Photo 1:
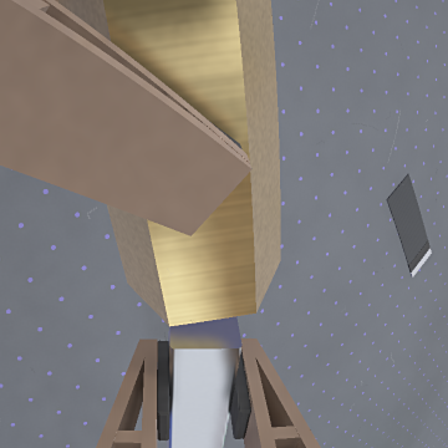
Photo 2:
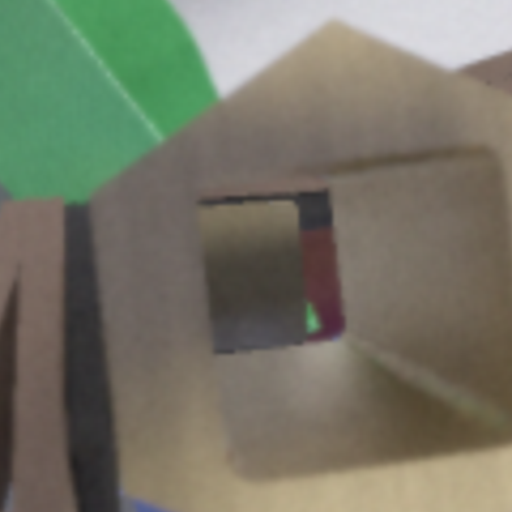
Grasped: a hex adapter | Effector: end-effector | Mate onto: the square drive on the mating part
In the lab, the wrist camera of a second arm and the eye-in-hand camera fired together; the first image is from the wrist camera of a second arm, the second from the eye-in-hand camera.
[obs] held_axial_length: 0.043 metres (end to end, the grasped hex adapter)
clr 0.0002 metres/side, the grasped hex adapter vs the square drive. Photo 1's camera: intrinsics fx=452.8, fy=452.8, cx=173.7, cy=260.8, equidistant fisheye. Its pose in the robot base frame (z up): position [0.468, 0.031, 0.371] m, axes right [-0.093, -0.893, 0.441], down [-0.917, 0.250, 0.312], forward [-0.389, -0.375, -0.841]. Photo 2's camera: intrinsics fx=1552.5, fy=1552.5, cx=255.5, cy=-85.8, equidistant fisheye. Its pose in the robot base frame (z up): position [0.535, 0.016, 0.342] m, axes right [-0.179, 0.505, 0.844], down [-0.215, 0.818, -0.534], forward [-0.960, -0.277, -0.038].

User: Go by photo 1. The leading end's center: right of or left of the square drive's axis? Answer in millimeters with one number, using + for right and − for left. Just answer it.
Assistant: -0.4

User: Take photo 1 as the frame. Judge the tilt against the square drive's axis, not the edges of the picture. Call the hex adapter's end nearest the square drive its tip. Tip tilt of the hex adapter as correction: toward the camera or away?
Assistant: As correction, the tip should be tilted 3° toward the camera.

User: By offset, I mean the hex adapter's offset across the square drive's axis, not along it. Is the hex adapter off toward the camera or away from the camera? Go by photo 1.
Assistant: toward the camera

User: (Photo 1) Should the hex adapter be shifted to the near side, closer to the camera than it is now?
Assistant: No

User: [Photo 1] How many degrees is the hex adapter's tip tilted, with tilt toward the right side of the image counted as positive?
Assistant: 9°

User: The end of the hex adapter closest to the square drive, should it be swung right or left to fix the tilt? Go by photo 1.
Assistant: It should be swung left.
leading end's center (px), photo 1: [204, 274]
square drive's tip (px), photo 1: [204, 323]
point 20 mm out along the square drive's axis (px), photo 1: [213, 192]
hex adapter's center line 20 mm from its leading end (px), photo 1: [183, 118]
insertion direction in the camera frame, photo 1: [-0.02, 0.81, 0.58]
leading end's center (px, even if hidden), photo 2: [254, 266]
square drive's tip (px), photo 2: [230, 276]
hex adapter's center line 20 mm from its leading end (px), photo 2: [290, 282]
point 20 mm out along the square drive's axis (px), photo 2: [235, 234]
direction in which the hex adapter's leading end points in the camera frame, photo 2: [-0.08, 0.19, 0.98]
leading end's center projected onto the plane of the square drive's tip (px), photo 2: [250, 284]
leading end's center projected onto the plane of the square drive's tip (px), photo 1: [200, 330]

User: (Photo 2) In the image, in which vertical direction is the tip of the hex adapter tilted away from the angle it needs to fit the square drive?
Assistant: Up

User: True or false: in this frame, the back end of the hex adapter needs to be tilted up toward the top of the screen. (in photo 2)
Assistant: True
